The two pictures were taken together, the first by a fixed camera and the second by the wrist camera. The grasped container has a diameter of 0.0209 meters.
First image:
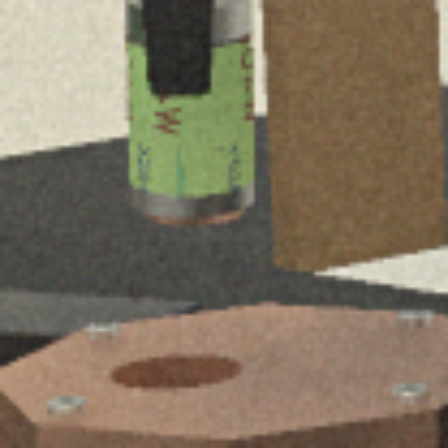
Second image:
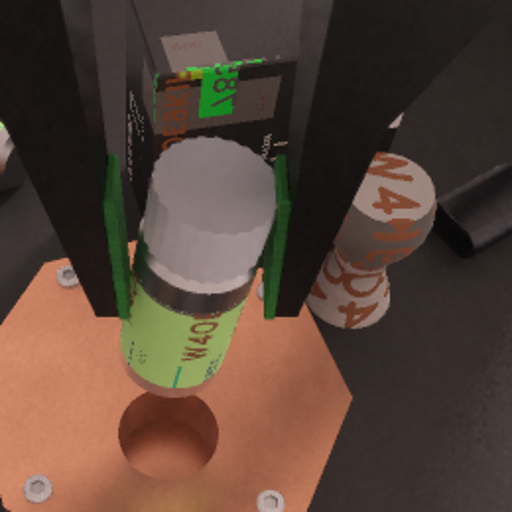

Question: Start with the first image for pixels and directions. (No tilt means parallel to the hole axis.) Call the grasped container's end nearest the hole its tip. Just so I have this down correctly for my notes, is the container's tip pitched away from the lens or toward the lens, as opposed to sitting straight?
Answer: Away
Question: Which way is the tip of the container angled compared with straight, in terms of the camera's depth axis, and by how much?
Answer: Away from the camera, 6°
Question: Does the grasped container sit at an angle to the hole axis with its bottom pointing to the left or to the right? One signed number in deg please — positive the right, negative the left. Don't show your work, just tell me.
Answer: -2
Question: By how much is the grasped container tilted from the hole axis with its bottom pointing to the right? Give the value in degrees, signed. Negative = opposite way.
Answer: -2
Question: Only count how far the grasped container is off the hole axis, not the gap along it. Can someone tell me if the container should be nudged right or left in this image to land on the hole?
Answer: It should be nudged left.
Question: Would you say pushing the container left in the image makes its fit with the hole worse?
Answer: No
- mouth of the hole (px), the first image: [175, 371]
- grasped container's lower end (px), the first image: [193, 211]
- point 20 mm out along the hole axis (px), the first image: [168, 258]
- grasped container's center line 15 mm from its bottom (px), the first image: [191, 125]
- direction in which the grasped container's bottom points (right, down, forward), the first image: [0.06, 0.92, 0.38]
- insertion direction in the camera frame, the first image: [0.09, 0.96, 0.28]
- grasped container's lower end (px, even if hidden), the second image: [169, 356]
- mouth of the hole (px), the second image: [168, 432]
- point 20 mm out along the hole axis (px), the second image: [172, 393]
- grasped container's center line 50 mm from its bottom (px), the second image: [215, 188]
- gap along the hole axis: 27.7 mm
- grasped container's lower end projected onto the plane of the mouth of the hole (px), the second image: [164, 413]
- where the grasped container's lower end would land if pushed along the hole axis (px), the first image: [202, 368]
